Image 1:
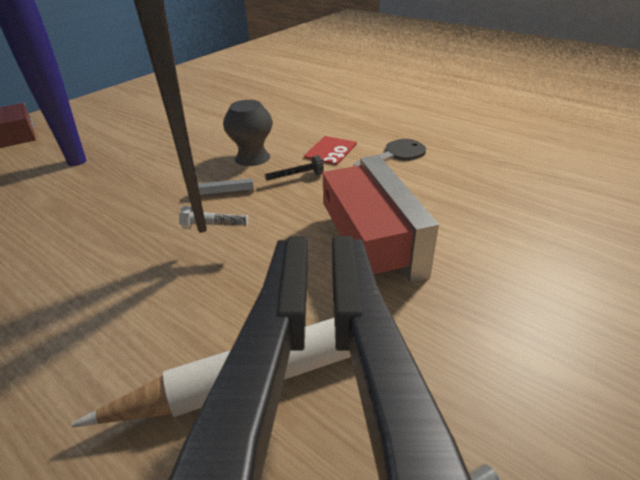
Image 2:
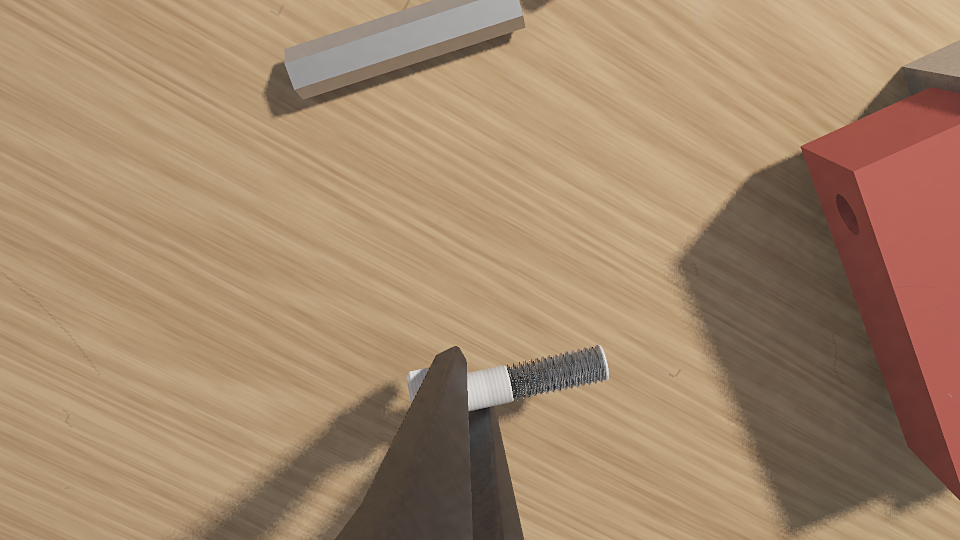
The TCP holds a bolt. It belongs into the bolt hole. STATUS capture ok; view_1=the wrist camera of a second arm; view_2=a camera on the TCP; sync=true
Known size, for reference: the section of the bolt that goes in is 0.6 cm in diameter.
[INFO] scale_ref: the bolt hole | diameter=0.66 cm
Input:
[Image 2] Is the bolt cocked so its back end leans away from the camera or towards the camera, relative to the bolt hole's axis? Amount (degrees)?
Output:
Towards, 12°
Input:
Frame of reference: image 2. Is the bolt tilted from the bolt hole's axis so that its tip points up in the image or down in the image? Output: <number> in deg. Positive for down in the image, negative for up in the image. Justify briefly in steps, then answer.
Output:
Tip at (603, 362)
20 mm back along its center line: (478, 389)
If it were straight, that would be at (487, 412)
The difference has a component of 24.9 px up in the image
At about 6.45 px/mm, that's 24.9 / 6.45 = 3.9 mm
Its back end leans asin(3.9 / 20) = 11° that way, so its tip points down in the image
Answer: 11
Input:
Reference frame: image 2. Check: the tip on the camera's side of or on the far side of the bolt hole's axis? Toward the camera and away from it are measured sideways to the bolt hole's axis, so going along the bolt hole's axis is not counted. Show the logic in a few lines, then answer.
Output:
Image 2: tip at (603, 362), bolt hole at (847, 214)
Image 1: tip at (247, 221), bolt hole at (328, 195)
Let g be the gap along the axis, d the offset away from image 2's camera, and s the offset downward in image 2
s ≈ 5.7 mm
In image 2 it looks 40.9 mm out along the axis: 0.96 g + 0.27 d - 0.01 s = 40.9
In image 1 it looks 4.6 mm across the axis (down is positive): 0.99 d + 0.16 s = 4.6
Solving: g = 41.6 mm, d = 3.7 mm
Answer: Far side
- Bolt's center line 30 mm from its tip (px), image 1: (182, 217)
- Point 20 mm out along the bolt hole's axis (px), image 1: (288, 203)
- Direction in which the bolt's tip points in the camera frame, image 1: [1.00, 0.05, 0.07]
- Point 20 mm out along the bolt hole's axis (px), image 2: (719, 270)
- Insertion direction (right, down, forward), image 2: [0.90, -0.41, -0.12]
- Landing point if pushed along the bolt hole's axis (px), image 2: (858, 252)
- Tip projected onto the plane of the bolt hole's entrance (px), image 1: (332, 204)
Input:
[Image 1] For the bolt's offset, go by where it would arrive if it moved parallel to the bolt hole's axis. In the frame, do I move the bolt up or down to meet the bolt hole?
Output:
up
